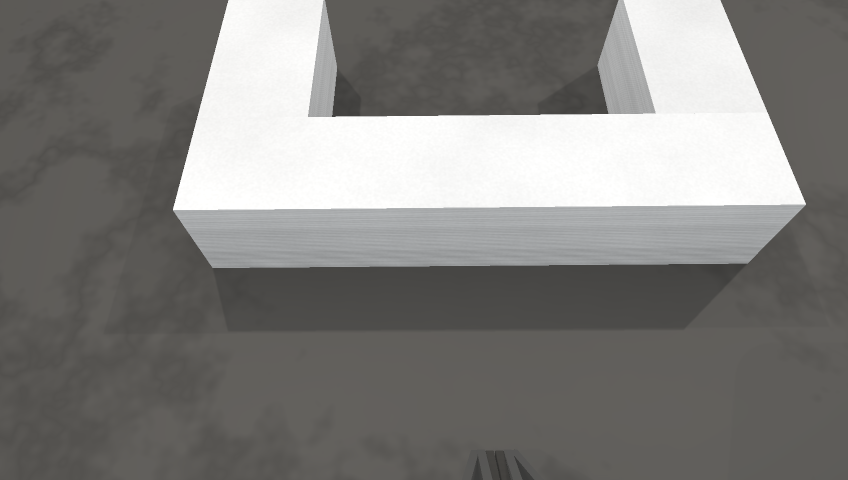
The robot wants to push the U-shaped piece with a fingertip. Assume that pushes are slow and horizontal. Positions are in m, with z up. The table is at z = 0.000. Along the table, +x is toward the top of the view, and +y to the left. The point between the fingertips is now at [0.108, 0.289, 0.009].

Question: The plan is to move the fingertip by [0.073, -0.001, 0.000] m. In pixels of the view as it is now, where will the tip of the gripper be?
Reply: [480, 174]

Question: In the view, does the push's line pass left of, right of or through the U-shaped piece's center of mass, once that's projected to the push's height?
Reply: Through it

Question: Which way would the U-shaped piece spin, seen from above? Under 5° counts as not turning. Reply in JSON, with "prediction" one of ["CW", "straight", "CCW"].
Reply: {"prediction": "straight"}
